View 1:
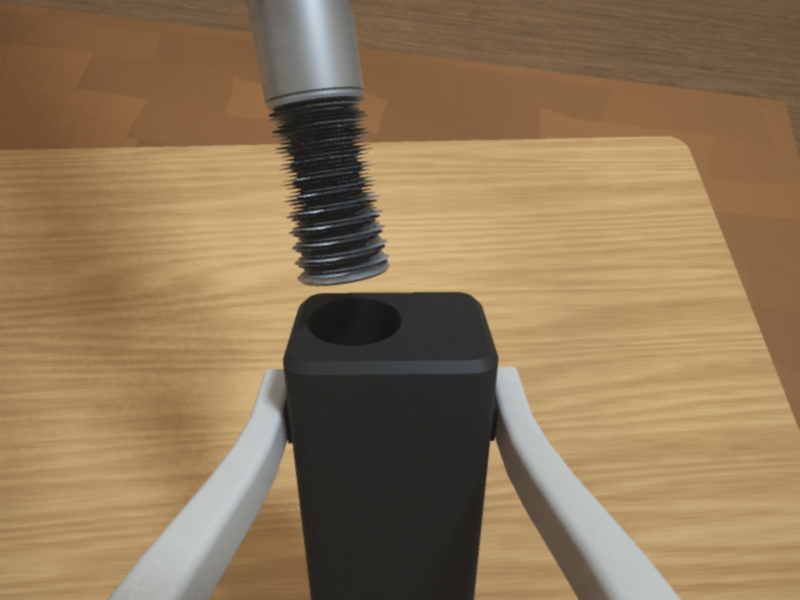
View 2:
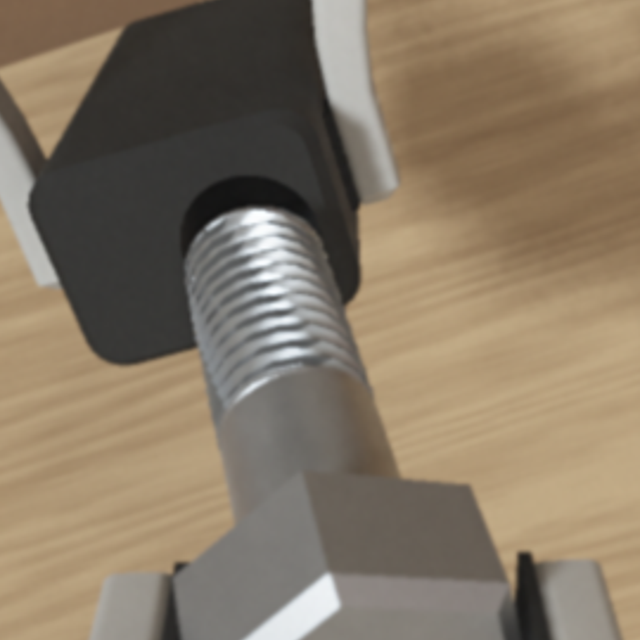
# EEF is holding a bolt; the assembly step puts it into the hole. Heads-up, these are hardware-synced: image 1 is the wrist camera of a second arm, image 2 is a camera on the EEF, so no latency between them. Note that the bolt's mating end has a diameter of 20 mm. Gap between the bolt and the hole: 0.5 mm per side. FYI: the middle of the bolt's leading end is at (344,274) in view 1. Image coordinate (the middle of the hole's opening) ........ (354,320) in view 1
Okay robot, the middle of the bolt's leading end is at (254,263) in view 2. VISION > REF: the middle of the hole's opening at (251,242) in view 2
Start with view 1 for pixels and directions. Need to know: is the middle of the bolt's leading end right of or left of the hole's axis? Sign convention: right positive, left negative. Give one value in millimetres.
-1.7
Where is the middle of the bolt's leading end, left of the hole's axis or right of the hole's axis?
left
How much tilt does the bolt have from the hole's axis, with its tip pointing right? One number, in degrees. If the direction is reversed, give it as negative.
7
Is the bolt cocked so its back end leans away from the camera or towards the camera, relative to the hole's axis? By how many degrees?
away, 14°
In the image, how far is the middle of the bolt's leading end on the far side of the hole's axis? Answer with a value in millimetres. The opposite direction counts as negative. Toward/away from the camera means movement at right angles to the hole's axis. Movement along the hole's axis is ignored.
-1.2
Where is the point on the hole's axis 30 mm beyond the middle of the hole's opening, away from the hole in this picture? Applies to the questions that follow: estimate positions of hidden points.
(349,189)
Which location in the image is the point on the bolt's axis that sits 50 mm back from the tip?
(302,18)
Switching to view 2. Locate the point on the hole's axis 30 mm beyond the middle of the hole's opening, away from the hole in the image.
(238,334)
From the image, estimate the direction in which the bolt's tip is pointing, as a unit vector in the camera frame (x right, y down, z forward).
[-0.24, -0.63, 0.74]
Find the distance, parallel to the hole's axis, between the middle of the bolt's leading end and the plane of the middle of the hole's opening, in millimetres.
11.9 mm
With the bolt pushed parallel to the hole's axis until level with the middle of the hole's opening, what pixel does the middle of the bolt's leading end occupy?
(258,231)
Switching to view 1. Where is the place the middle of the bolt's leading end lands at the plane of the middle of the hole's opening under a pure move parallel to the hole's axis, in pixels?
(347,323)
